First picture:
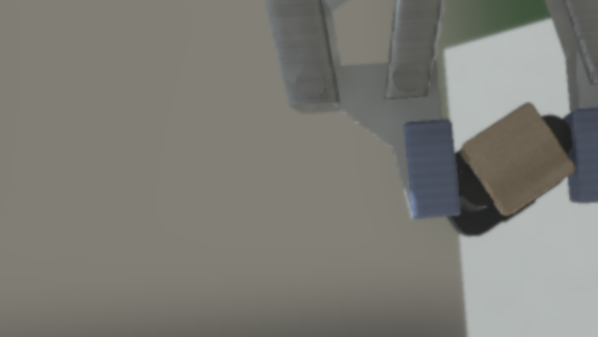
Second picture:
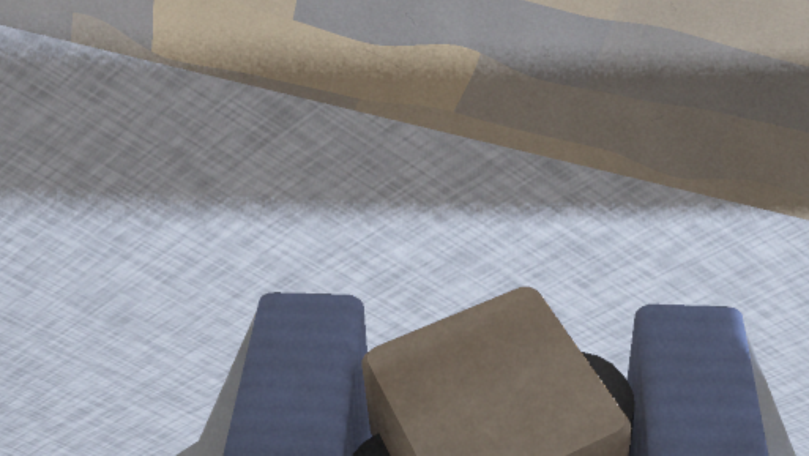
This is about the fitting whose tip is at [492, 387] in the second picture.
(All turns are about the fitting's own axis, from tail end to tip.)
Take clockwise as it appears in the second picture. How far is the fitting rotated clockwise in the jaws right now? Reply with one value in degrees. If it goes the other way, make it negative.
-29

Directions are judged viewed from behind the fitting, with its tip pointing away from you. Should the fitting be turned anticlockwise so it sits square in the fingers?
Yes

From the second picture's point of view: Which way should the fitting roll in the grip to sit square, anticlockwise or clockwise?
Clockwise

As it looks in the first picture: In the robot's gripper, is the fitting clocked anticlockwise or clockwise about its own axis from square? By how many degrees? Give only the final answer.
29° anticlockwise
